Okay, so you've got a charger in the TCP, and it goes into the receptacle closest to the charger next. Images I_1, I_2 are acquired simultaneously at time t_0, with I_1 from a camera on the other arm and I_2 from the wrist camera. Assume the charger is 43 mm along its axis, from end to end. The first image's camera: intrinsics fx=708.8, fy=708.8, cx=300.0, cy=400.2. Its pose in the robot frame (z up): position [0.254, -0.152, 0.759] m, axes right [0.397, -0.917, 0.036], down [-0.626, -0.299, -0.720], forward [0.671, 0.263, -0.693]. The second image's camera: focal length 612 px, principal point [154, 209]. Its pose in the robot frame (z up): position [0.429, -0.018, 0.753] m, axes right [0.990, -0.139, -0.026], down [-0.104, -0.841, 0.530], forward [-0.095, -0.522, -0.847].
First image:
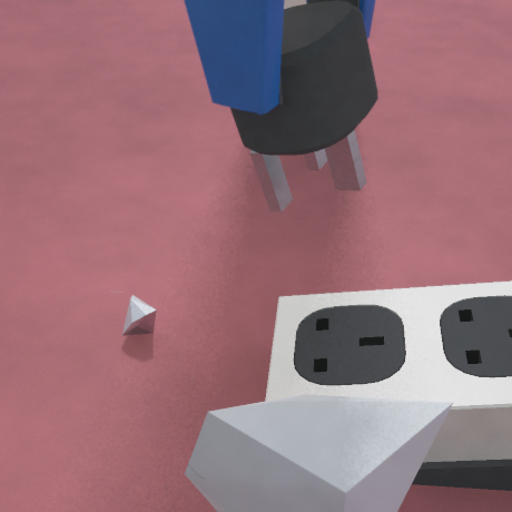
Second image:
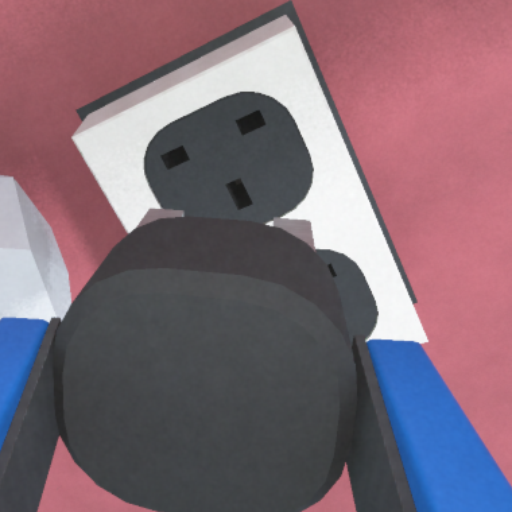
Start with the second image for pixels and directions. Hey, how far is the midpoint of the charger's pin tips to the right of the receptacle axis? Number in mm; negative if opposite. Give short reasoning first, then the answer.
Tip at [225, 273], receptacle at [227, 171]
Gap along the axis ≈ 57.3 mm
Pushed straight in, it lands at [223, 165]
Its miss has a component of 3.8 px left
Scale that way ≈ 3.76 px/mm
Offset = 3.8 / 3.76 = 1.0 mm
=> -1.0
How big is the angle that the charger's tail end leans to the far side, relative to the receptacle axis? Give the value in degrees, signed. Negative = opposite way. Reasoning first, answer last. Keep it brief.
If it were straight, the charger would be seen about 30° from end-on
It's seen about 23° from end-on
Its tail end leans 30 - 23 = 7° to the near side, so its tip points to the far side
=> -7
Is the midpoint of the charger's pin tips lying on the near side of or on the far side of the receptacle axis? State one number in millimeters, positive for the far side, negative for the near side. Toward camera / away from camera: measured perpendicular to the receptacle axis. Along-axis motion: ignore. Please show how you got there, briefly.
The second image: tip at [225, 273], receptacle at [227, 171]
The first image: tip at [328, 186], receptacle at [349, 342]
Let g be the gap along the axis, d the offset away from the second image's camera, and s the offset to the right in the second image
s ≈ -1.0 mm
In the second image it looks 18.6 mm out along the axis: 0.35 g + 0.94 d + 0.01 s = 18.6
In the first image it looks 44.5 mm out along the axis: 0.78 g - 0.29 d + 0.56 s = 44.5
Solving: g = 57.2 mm, d = -1.5 mm
=> -1.5
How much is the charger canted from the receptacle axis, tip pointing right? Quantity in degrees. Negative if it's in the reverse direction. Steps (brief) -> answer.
Tip at [225, 273]
30 mm back along its center line: [206, 356]
If it were straight, that would be at [226, 382]
The difference has a component of 18.7 px left
At about 7.31 px/mm, that's 18.7 / 7.31 = 2.6 mm
Its tail end leans asin(2.6 / 30) = 5° that way, so its tip points right
=> 5
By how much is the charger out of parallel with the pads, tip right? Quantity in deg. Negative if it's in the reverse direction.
5
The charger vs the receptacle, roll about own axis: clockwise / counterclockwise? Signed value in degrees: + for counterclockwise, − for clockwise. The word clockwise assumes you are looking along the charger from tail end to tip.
-28
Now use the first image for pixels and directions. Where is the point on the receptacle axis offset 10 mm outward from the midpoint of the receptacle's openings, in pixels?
[347, 318]
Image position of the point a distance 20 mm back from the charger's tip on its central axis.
[310, 119]
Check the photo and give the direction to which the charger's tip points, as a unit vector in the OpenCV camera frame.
[0.27, 0.69, 0.67]
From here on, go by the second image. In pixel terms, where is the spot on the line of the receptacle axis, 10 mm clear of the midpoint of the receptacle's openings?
[227, 184]
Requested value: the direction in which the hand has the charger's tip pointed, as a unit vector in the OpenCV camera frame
[0.19, -0.28, 0.94]
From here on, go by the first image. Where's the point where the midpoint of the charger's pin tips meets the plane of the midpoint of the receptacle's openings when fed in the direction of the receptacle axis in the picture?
[344, 343]
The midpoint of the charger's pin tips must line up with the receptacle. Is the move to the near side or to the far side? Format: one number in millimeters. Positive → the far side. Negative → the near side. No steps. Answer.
0.2
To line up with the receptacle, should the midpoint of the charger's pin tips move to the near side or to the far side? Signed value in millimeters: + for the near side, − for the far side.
-0.2
